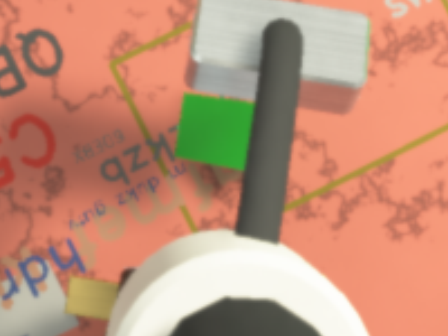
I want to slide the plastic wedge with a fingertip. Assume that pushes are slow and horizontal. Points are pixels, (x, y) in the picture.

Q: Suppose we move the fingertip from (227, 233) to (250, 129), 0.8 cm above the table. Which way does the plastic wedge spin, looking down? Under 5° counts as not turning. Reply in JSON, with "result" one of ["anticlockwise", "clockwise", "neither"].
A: {"result": "anticlockwise"}
